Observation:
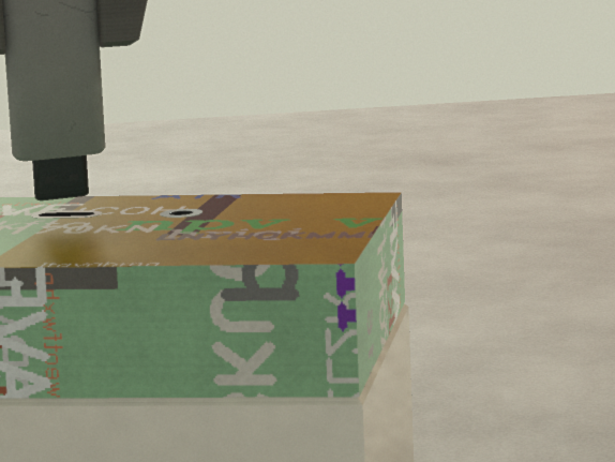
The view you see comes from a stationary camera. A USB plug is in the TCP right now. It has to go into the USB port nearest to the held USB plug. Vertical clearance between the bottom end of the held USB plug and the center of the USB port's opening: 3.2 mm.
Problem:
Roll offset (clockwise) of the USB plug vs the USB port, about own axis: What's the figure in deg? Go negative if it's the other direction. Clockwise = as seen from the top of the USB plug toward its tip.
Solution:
-26
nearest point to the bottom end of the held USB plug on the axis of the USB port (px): [65, 194]
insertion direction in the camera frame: [0.03, 0.99, 0.13]
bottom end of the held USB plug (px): [62, 196]
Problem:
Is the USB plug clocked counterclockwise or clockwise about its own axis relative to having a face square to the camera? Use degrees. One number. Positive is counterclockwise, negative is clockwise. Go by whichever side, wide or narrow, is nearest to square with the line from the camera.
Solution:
7
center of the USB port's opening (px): [66, 214]
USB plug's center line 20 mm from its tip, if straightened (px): [54, 69]
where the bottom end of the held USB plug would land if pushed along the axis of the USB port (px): [63, 216]
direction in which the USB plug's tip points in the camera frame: [0.00, 0.97, 0.24]
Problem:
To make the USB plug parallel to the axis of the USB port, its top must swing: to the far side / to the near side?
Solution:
far side
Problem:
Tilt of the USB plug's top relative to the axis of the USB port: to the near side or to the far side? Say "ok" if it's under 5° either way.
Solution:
near side
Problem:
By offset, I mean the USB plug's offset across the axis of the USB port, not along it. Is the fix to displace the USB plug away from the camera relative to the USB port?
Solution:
Yes
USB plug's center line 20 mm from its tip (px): [54, 72]
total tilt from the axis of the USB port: 7°
